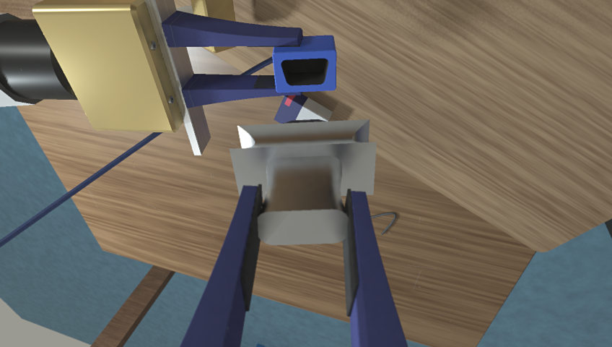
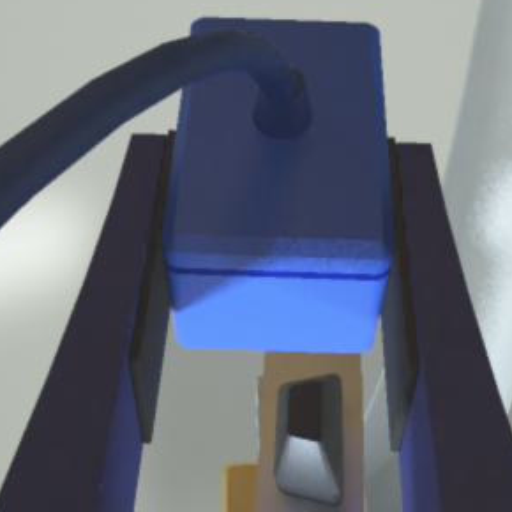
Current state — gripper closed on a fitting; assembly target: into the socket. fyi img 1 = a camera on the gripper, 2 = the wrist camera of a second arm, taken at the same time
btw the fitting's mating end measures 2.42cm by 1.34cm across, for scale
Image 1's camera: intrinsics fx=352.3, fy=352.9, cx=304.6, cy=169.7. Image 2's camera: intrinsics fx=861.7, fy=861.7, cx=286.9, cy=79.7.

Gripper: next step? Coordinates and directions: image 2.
Swing the fitting's rear end 6° left, pivoting on its tip. Move the fitting 6.3 mm left. Then guide it straight in.
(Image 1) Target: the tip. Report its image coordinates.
(305, 126)
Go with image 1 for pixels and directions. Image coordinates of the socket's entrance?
(305, 72)
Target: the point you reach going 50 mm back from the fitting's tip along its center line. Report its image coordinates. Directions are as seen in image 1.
(303, 204)
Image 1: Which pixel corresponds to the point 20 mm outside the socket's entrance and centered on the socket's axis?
(305, 89)
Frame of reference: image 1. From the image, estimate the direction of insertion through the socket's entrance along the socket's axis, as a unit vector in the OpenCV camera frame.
[0.00, -0.65, 0.76]
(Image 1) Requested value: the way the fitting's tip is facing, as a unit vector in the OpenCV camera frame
[0.02, -0.57, 0.82]
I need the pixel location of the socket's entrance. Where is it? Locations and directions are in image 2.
(278, 228)
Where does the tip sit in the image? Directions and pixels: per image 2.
(305, 410)
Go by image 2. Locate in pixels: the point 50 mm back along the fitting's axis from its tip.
(319, 495)
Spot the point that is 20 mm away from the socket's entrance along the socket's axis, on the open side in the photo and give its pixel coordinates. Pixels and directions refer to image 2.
(276, 299)
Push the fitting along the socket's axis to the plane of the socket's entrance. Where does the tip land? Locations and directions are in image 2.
(324, 227)
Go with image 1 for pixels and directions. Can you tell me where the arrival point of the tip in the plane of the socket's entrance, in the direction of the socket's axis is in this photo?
(305, 61)
